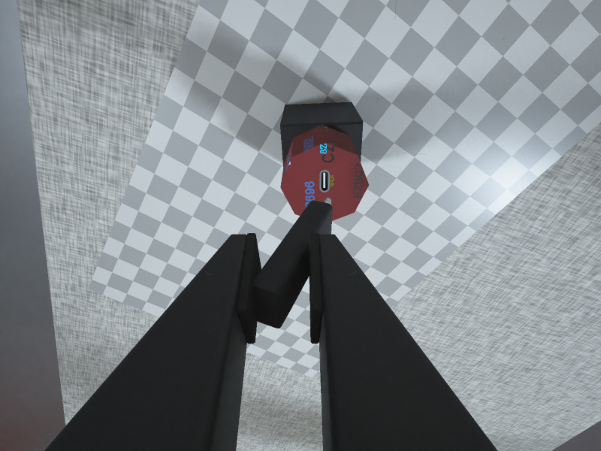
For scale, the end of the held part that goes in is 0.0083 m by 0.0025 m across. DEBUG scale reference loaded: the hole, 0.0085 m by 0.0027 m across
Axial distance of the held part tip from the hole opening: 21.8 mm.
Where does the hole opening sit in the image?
(324, 181)
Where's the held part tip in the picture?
(327, 207)
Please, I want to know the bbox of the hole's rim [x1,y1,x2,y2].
[321, 171, 328, 190]
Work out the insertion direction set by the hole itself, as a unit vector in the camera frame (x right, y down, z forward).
[0.01, -0.53, 0.85]
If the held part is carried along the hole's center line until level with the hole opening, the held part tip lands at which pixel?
(324, 181)
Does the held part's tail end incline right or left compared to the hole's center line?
left
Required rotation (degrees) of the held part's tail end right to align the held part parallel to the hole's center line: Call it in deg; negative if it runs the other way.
+22
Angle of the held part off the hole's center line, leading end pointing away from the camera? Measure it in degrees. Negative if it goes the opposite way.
-1
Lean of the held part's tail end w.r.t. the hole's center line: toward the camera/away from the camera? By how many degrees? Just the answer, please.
away, 1 deg
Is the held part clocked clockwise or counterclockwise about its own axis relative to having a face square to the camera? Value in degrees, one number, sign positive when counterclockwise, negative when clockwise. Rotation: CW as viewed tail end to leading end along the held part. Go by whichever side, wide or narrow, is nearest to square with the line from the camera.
+24
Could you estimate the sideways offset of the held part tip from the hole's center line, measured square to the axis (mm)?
0.1 mm
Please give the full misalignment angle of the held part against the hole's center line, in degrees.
22 deg
